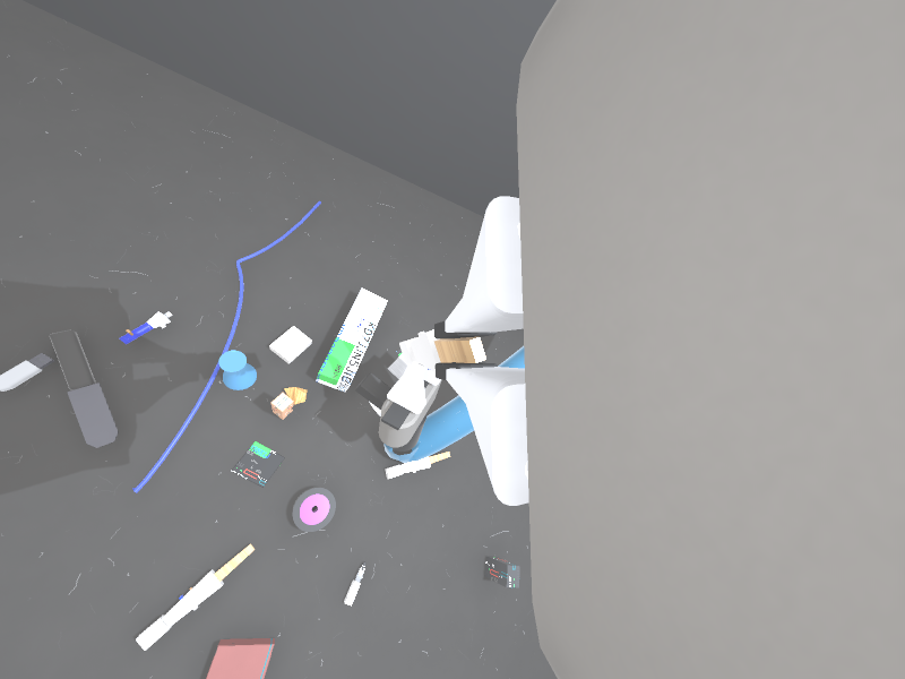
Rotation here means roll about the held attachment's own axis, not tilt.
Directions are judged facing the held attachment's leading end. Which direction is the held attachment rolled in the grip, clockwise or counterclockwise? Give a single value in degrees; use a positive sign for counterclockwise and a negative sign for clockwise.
-17
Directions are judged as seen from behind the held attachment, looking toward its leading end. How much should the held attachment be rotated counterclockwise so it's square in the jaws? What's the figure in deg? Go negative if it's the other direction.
-17
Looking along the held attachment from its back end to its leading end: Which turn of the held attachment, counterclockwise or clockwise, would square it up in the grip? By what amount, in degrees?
clockwise, 17 deg
